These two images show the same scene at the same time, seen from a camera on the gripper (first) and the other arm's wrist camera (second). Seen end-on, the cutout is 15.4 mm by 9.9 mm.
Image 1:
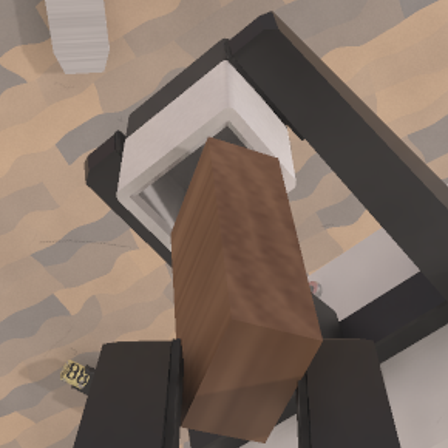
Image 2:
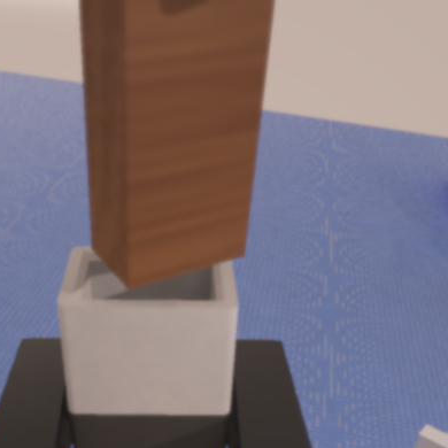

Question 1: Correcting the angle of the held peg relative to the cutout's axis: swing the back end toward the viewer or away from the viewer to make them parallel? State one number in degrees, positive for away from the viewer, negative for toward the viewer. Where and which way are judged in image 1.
-2
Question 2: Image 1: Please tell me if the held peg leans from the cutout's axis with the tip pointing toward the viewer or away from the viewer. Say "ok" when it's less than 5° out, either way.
ok
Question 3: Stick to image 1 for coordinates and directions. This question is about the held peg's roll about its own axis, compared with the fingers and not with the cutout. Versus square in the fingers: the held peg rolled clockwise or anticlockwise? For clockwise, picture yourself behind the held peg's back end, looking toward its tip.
clockwise
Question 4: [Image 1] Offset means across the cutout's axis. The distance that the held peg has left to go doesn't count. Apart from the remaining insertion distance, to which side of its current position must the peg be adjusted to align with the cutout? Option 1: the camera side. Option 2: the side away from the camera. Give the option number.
2
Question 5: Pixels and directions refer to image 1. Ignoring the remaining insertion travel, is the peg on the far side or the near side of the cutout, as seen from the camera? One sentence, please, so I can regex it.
It is on the near side.
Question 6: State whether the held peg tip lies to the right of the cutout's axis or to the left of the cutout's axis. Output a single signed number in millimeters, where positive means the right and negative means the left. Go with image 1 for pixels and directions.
2
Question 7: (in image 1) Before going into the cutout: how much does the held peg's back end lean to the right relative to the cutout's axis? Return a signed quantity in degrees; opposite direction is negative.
3
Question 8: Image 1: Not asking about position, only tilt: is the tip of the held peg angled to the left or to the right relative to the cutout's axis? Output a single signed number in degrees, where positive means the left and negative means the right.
3
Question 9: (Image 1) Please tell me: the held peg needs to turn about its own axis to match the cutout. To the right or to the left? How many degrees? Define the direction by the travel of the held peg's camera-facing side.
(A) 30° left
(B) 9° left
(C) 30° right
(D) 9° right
C
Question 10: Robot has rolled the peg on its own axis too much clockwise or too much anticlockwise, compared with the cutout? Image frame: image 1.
anticlockwise
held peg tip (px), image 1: (223, 196)
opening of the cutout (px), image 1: (206, 190)
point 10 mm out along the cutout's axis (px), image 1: (206, 230)
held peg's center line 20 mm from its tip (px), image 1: (236, 291)
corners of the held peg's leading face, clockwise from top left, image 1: (208, 136), (278, 158), (236, 251), (170, 233)
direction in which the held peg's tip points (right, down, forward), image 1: [-0.11, -0.66, 0.74]
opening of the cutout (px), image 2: (149, 274)
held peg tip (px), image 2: (168, 252)
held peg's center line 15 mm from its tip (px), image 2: (172, 122)
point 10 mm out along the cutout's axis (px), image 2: (148, 194)
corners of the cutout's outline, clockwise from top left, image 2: (88, 254), (212, 255), (216, 297), (79, 296)
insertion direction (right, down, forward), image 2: [-0.01, 0.82, 0.58]
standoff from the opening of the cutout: 3 mm
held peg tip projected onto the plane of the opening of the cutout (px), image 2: (167, 278)
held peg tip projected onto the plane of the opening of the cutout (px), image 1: (222, 184)
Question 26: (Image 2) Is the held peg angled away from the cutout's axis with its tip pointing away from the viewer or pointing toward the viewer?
away
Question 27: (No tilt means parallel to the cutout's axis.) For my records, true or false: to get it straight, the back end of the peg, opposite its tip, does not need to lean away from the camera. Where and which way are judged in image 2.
False
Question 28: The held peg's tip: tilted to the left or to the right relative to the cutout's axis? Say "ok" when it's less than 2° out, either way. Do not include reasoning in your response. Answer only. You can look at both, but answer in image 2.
ok
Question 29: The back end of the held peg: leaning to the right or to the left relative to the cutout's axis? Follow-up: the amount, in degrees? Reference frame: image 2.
right, 1°
